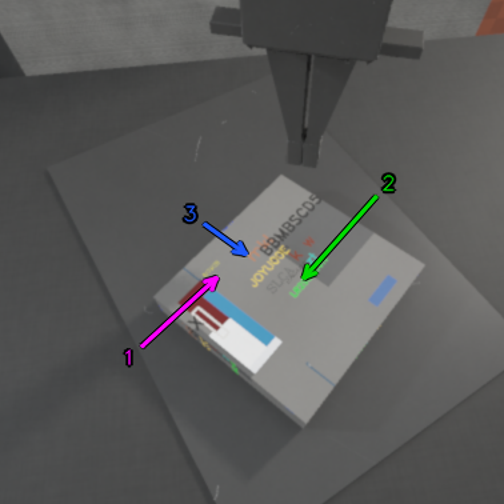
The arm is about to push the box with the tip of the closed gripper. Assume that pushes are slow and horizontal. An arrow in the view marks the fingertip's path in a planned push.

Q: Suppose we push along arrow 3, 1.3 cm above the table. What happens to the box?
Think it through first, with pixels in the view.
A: The push goes from (204, 224) to (245, 253).
In the view, it goes mostly right.
The center of mass is at (291, 288).
The push's line passes through the center of mass.
Pushing right, through the center of mass, slides it with almost no turn.
Answer: It slides along with almost no turn.
